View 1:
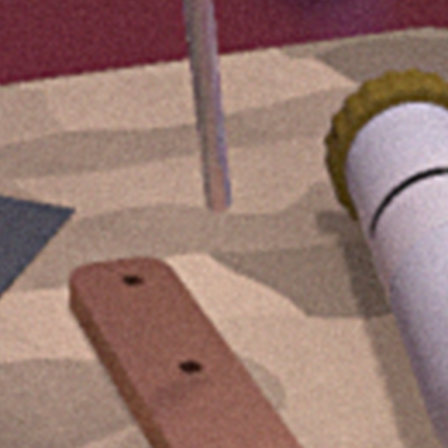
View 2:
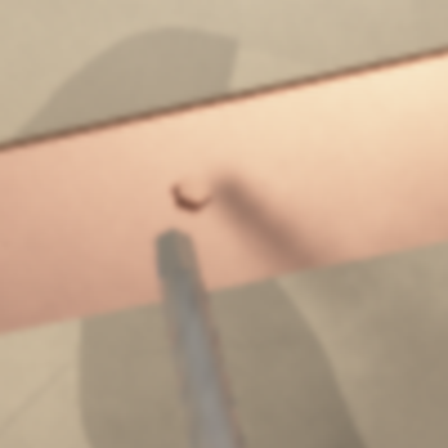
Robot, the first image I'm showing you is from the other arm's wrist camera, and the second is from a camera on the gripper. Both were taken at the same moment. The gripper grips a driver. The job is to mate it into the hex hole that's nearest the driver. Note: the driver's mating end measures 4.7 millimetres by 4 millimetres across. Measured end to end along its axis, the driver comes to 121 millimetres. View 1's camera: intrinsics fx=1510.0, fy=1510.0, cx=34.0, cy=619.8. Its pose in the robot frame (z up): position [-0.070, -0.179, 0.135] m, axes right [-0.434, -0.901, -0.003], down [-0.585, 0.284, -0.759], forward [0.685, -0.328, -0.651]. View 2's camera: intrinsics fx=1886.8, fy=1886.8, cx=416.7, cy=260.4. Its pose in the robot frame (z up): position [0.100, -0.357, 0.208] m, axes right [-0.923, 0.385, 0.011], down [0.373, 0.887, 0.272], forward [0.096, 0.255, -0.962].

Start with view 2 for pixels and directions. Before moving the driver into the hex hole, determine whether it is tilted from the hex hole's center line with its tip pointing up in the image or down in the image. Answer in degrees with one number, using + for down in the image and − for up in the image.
-11

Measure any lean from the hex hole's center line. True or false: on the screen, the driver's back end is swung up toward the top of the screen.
False

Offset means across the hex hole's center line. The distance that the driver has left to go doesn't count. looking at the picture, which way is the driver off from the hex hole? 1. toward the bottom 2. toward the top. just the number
2

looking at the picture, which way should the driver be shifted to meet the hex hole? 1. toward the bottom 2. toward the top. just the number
1

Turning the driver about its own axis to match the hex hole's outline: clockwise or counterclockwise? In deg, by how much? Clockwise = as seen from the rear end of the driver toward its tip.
Can't tell exactly from this view: somewhere between 3° clockwise and 26° counterclockwise. I'd look again from closer, or from another side.

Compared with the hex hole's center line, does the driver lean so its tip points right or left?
left

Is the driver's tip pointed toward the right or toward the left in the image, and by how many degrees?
Toward the left, 12°
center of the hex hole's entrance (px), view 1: (190, 366)
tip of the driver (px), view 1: (219, 206)
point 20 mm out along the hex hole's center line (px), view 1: (197, 272)
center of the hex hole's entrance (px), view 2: (191, 194)
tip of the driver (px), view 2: (172, 245)
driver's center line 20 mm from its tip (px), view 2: (193, 336)
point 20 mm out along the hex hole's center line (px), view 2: (172, 236)
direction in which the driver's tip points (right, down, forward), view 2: [-0.21, -0.44, 0.87]
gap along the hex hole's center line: 33.7 mm
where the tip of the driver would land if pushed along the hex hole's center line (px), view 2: (204, 172)
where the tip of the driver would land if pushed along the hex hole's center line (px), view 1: (205, 371)
